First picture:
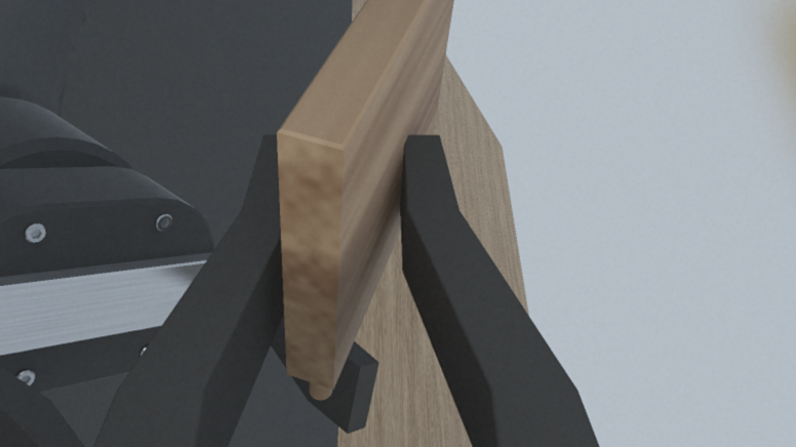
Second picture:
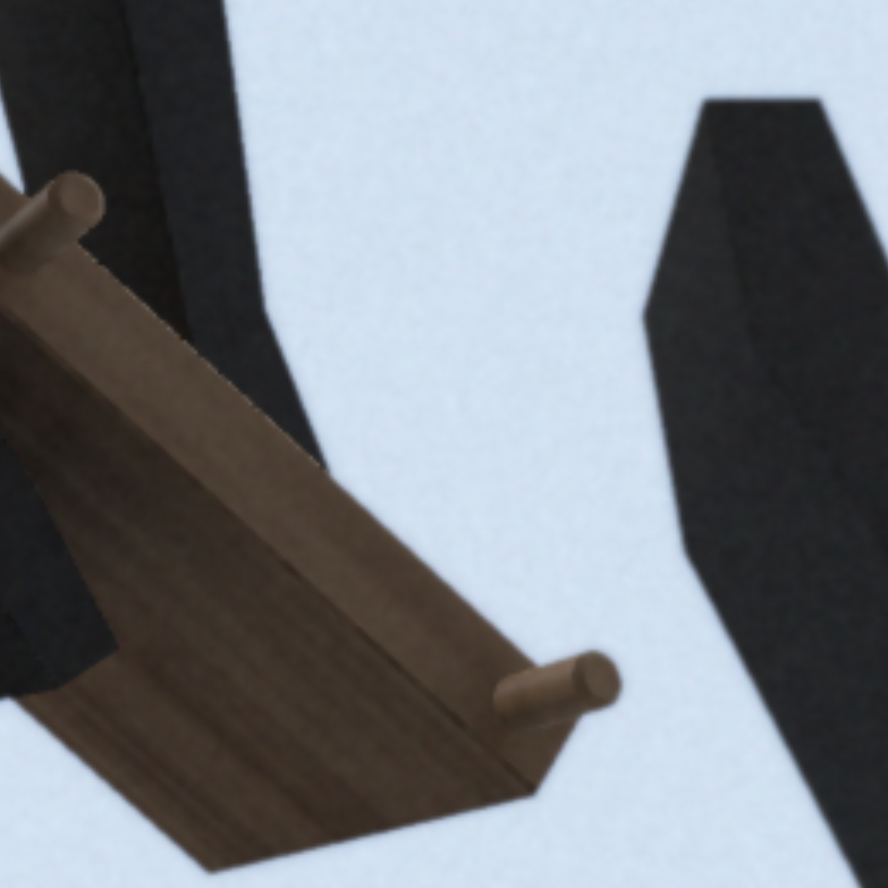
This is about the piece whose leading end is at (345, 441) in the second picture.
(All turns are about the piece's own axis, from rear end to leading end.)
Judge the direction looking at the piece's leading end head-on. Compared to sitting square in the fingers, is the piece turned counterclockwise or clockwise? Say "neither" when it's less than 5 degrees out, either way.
Counterclockwise

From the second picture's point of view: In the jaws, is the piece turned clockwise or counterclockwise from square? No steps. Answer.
Counterclockwise
